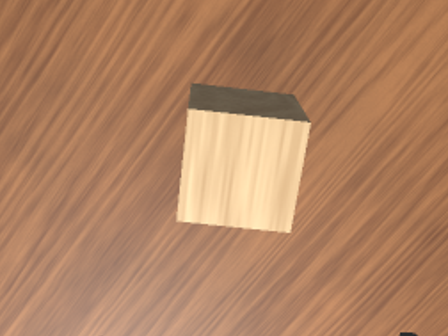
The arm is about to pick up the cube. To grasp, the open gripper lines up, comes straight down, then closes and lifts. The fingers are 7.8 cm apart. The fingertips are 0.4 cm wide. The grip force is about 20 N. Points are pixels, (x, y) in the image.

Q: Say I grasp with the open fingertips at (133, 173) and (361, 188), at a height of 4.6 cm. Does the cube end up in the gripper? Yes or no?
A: No
